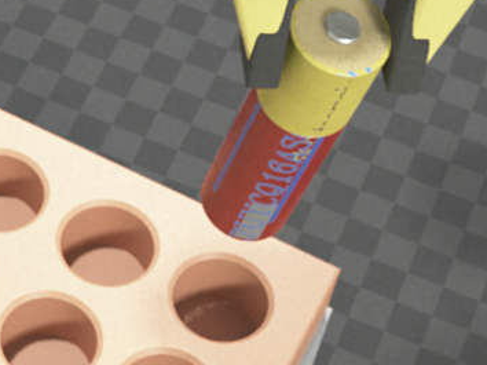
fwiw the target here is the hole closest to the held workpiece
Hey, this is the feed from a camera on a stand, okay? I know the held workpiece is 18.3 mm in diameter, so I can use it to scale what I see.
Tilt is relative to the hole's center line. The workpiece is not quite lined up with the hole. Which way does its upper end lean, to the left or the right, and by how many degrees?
To the right, 8°
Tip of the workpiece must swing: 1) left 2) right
2
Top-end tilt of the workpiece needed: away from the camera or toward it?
The top end needs tilting 4° away from the camera.
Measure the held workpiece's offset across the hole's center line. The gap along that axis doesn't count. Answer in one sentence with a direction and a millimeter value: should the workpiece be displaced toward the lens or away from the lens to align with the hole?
It should be displaced 0.9 mm toward the lens.
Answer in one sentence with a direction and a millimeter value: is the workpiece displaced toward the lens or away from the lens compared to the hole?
It is displaced 0.9 mm away from the lens.
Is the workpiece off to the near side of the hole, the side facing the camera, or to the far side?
far
